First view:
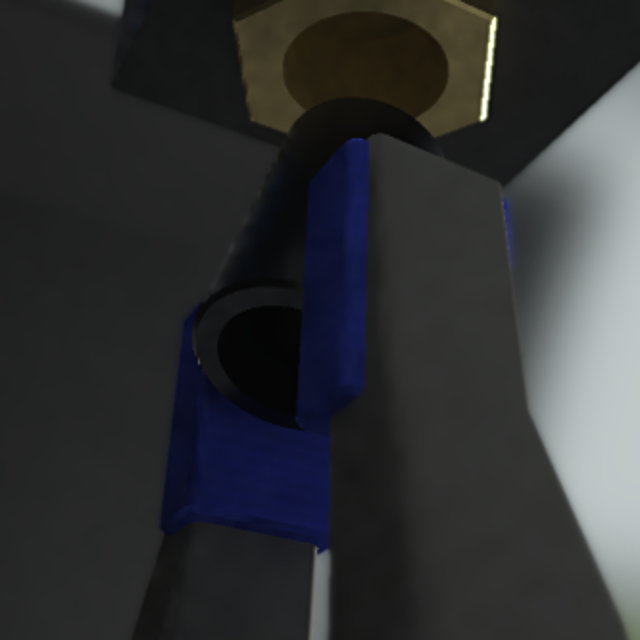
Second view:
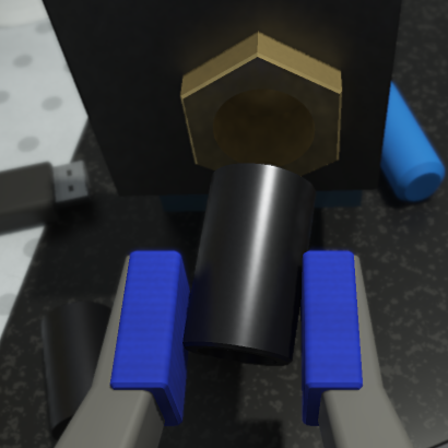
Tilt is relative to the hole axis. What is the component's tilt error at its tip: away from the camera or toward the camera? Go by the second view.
The tip is off by 20° toward the camera.

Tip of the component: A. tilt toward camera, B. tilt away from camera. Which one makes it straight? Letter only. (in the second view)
B

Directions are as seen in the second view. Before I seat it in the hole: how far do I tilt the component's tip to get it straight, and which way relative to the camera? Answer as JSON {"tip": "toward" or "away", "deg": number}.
{"tip": "away", "deg": 20}

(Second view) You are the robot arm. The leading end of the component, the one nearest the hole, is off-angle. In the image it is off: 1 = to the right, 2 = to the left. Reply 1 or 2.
1

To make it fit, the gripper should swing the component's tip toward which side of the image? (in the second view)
Left

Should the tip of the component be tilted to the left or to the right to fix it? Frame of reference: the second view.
The tip should be tilted to the left.
